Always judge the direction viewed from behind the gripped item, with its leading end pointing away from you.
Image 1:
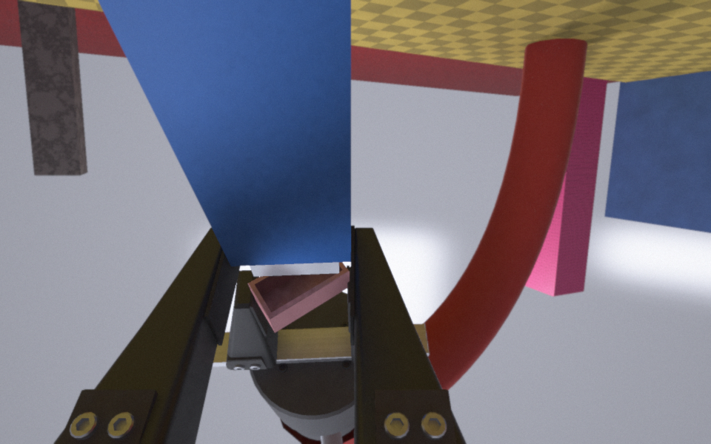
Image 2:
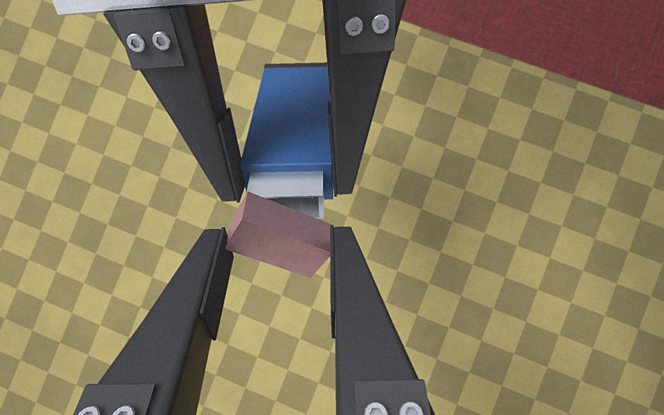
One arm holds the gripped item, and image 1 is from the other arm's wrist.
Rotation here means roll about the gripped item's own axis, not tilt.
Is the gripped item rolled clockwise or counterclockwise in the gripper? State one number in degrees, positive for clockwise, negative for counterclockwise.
31
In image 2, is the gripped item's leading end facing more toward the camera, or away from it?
Away
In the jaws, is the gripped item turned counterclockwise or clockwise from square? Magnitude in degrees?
Clockwise, 31°
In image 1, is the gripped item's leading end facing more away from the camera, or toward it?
Toward
